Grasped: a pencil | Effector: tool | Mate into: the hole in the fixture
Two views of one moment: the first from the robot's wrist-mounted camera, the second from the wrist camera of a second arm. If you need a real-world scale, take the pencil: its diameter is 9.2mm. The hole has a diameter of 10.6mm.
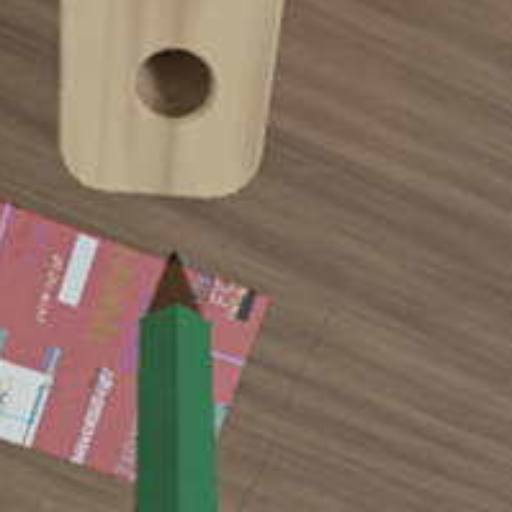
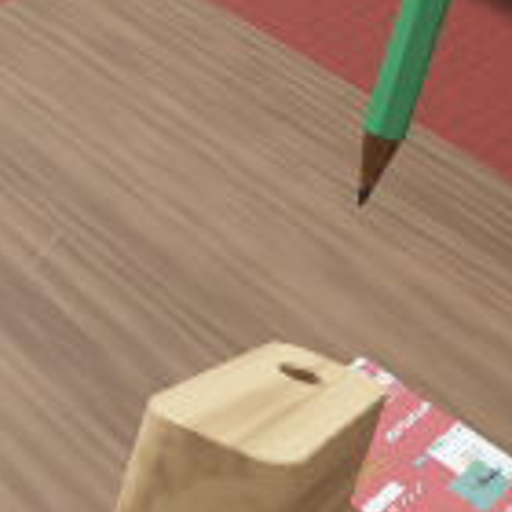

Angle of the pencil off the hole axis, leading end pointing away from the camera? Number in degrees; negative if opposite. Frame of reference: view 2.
0
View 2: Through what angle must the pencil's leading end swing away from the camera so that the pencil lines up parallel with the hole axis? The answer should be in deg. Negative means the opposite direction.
0
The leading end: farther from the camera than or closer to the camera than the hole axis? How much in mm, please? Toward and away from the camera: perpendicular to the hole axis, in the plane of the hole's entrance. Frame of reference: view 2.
0 mm
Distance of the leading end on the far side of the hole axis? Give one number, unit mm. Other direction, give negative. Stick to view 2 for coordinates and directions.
0
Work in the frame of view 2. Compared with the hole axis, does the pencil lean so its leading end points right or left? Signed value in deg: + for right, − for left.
0
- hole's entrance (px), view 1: [173, 86]
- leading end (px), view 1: [173, 253]
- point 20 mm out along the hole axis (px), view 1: [172, 171]
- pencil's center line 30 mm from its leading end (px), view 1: [174, 432]
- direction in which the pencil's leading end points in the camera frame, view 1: [-0.01, -0.76, 0.65]
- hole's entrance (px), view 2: [305, 374]
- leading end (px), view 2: [360, 205]
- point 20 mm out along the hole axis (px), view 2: [335, 284]
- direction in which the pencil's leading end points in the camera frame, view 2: [-0.29, 0.94, 0.20]
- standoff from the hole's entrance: 37 mm
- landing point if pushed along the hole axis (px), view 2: [304, 374]
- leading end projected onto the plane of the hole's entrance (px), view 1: [174, 86]
